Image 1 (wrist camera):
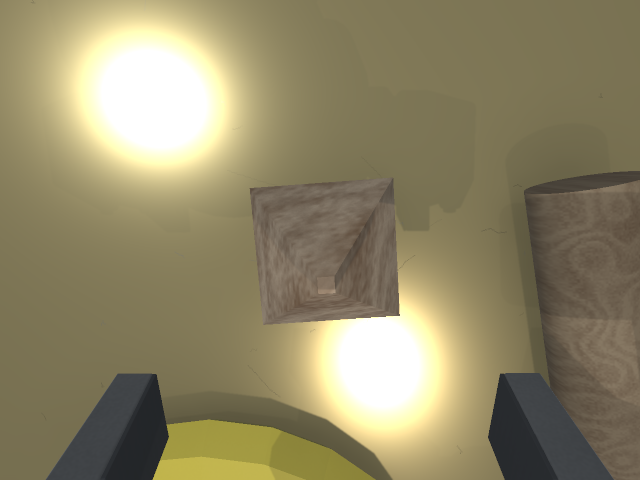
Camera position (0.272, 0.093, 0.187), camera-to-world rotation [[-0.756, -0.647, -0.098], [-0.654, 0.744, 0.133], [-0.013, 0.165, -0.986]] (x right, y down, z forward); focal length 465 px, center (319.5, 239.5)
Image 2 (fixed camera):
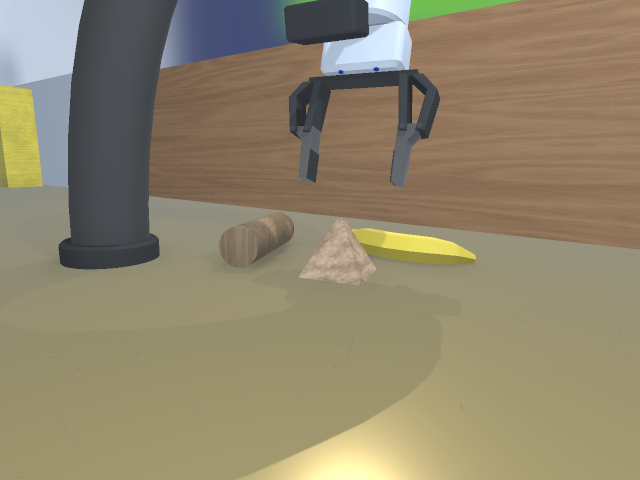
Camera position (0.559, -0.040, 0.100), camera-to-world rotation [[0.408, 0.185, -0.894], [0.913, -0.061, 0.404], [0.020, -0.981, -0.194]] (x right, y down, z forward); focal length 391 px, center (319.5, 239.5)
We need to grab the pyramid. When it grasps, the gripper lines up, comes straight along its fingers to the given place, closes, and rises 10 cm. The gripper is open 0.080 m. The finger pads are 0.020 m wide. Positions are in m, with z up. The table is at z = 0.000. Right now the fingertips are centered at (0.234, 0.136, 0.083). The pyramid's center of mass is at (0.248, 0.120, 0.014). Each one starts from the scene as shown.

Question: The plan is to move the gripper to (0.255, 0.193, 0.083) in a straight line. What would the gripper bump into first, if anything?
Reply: Nothing

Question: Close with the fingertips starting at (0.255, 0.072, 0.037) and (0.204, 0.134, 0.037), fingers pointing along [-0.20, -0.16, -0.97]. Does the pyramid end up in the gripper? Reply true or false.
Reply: false

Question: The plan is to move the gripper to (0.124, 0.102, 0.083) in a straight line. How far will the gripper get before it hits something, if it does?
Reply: All the way

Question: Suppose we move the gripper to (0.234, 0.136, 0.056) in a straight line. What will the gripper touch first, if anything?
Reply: Nothing
